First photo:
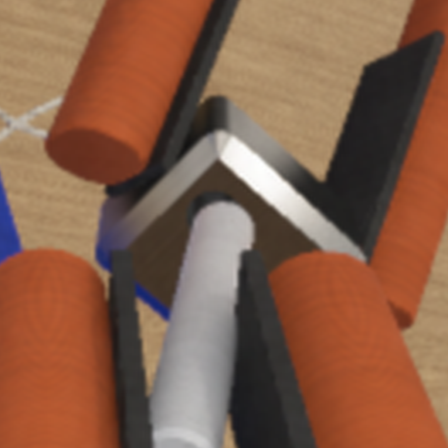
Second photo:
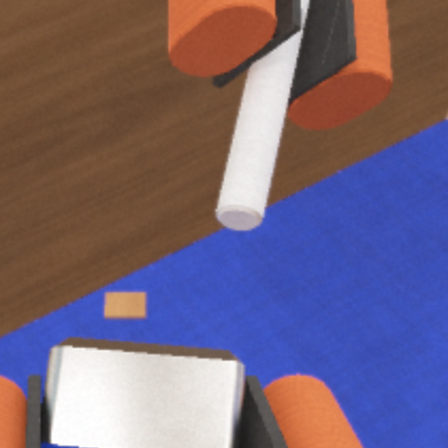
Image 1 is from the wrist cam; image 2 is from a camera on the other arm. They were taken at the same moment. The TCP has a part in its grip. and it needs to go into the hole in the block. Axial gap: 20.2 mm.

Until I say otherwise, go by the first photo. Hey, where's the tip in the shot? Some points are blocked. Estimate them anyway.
(223, 229)
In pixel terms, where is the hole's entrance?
(213, 215)
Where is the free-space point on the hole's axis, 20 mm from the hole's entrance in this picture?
(216, 286)
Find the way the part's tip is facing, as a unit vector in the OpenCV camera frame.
[0.21, -0.39, 0.90]
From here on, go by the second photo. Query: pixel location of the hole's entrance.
(191, 361)
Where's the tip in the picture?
(238, 220)
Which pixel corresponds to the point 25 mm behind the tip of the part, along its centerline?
(270, 76)
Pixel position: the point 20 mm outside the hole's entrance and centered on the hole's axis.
(204, 237)
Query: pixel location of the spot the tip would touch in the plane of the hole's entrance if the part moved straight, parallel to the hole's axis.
(225, 350)
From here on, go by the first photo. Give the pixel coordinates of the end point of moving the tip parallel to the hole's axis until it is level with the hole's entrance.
(219, 162)
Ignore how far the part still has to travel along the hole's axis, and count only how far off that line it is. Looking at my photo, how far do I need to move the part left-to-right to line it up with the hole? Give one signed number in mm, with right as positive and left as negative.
-1.0 mm
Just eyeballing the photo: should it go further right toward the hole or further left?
It should go further left.
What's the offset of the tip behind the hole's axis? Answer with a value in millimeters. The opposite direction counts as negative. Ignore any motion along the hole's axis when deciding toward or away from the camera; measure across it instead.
-7.1
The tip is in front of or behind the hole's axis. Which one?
In front
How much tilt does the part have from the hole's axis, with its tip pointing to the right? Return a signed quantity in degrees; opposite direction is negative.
5
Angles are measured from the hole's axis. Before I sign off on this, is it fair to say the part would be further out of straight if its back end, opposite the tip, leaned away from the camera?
No
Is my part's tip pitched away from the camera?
Yes.
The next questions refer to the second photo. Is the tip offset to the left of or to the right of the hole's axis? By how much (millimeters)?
Right, 4.6 mm
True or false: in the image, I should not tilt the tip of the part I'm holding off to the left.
True
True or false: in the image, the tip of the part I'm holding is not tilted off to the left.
False
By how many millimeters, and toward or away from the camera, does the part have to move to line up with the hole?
5.6 mm away from the camera.
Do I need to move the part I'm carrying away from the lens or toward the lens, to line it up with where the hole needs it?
I need to move it away from the lens.
